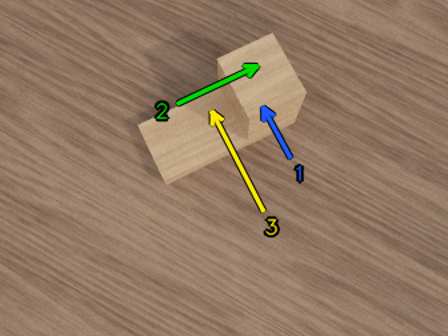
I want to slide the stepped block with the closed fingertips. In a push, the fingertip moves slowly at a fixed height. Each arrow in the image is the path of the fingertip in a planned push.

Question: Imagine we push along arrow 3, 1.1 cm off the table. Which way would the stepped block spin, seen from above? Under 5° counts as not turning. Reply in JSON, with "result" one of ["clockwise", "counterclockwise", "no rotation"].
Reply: {"result": "clockwise"}
